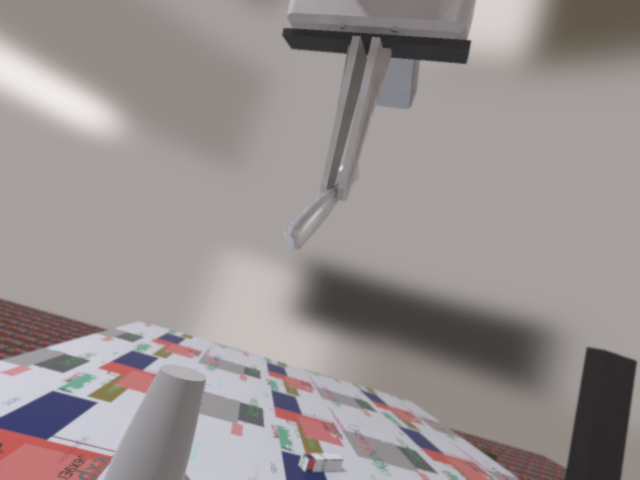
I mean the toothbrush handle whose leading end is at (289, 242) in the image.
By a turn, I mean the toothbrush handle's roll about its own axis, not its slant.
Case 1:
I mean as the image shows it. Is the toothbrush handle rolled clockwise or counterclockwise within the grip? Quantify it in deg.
Counterclockwise, 7 degrees
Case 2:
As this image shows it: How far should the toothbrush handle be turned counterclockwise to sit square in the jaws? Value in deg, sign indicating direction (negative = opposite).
-7
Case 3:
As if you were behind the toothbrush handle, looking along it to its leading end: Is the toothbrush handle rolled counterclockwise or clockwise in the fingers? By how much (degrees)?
Clockwise, 7 degrees
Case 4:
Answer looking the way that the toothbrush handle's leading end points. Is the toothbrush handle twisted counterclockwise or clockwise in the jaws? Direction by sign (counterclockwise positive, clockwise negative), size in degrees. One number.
-7
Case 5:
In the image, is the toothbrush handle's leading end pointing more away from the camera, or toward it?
Toward
